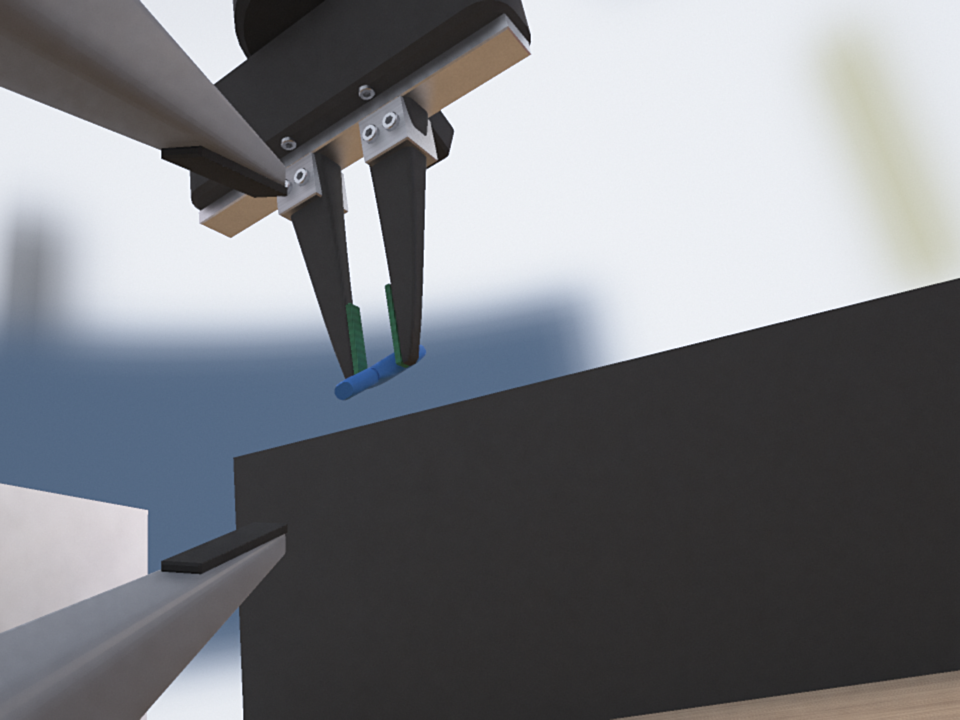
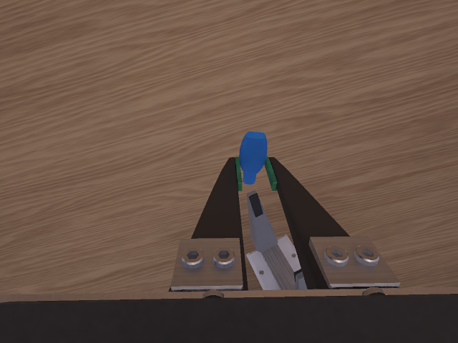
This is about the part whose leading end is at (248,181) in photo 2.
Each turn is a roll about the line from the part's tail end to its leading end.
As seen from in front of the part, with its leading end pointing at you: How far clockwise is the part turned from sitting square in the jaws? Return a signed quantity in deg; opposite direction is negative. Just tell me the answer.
-7
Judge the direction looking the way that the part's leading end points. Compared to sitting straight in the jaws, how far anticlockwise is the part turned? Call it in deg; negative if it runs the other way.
-7
